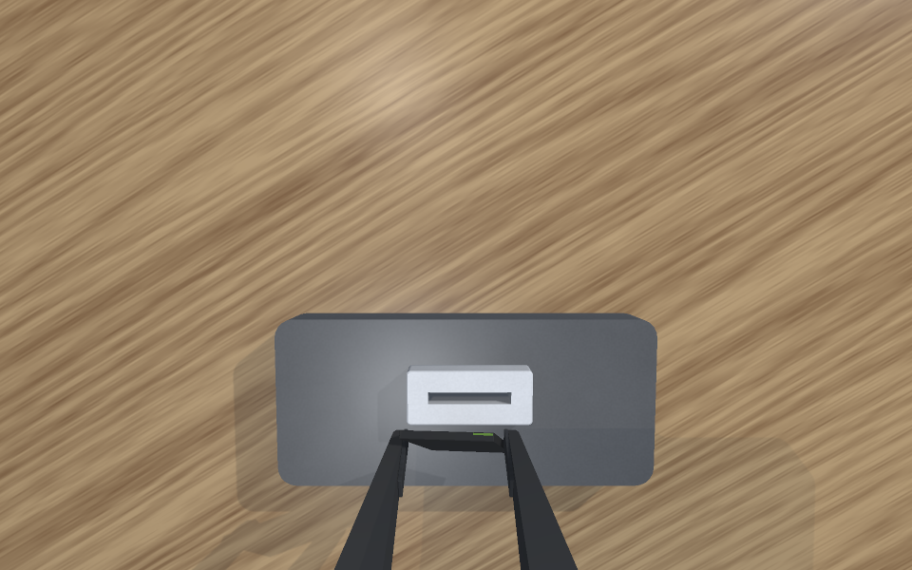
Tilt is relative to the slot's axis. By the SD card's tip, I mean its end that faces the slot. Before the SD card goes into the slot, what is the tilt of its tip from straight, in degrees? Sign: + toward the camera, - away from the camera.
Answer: -27°
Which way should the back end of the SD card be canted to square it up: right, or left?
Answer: It should be canted right.
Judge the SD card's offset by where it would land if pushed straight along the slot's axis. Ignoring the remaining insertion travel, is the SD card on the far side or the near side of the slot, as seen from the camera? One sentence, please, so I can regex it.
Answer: It is on the far side.
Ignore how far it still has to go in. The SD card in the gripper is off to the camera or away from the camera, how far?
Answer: Away from the camera, 14 mm.
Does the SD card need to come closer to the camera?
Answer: Yes.
